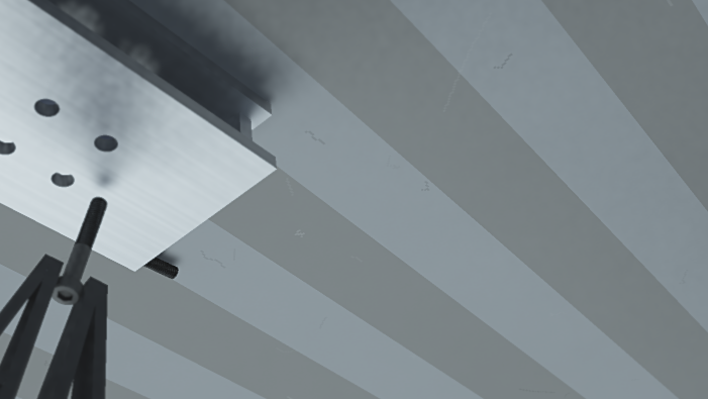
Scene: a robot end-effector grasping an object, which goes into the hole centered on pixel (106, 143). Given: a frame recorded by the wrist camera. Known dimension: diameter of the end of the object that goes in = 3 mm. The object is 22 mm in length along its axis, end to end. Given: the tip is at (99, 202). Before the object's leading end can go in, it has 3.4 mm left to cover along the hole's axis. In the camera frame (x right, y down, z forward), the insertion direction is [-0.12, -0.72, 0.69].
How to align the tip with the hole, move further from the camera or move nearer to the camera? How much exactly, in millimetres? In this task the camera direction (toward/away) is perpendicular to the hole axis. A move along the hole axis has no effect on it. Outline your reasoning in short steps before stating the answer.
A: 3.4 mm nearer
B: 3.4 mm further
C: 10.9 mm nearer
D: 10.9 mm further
Tip at (99, 202), hole at (106, 143)
Gap along the axis ≈ 3.4 mm
Pushed straight in, it lands at (100, 188)
Its miss has a component of 44.8 px further from the camera
Scale that way ≈ 4.11 px/mm
Offset = 44.8 / 4.11 = 10.9 mm
Answer: C
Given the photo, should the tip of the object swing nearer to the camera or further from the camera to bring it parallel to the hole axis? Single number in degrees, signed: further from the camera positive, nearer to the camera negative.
-6
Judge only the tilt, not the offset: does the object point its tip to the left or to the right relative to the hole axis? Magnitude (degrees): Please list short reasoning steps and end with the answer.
Tip at (99, 202)
20 mm back along its center line: (69, 285)
If it were straight, that would be at (90, 296)
The difference has a component of 22.4 px to the left
At about 6.67 px/mm, that's 22.4 / 6.67 = 3.4 mm
Its tail end leans asin(3.4 / 20) = 10° that way, so its tip points to the right
Answer: right, 10°
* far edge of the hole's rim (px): (105, 152)
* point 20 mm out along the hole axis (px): (97, 235)
